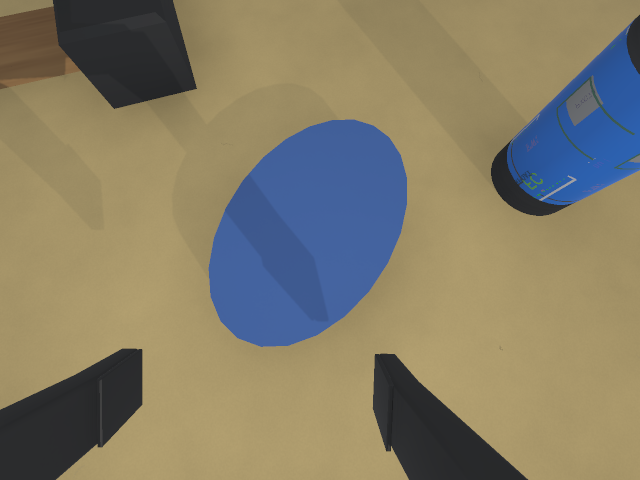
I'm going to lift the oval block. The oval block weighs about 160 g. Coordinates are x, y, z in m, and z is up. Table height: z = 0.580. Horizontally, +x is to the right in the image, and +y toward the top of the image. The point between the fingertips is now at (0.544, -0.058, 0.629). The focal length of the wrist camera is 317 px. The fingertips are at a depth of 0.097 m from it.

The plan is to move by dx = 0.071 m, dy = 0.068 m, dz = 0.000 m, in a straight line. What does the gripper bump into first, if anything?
Nothing

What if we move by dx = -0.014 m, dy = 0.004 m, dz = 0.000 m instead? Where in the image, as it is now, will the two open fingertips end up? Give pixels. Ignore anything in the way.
(97, 363) and (327, 367)

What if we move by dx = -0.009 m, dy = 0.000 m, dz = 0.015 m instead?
(77, 384) and (350, 389)

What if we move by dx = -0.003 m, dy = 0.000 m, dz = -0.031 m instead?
(176, 367) and (352, 370)

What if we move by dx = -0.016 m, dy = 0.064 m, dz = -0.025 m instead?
(157, 211) and (318, 215)

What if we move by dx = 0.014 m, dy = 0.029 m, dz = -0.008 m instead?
(208, 285) and (404, 290)

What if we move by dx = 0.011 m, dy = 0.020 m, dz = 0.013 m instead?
(171, 305) and (416, 310)
